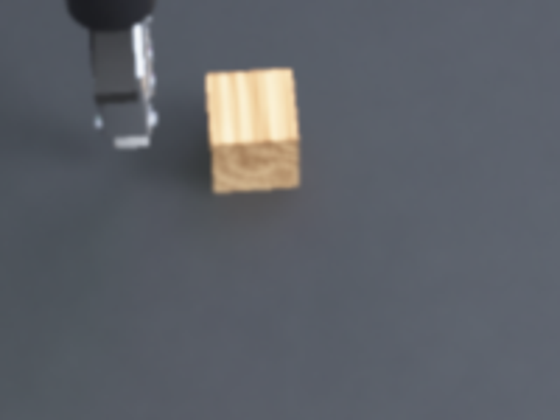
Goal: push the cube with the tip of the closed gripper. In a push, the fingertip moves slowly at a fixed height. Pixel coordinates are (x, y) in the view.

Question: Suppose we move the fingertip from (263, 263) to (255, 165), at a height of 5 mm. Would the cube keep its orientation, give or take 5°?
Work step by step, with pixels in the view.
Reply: In the view, it goes mostly up.
The center of mass is at (252, 131). Projected to the push's height, it's at (252, 145).
The push's line passes through the center of mass.
Pushing up, through the center of mass, slides it with almost no turn.
Answer: Yes.
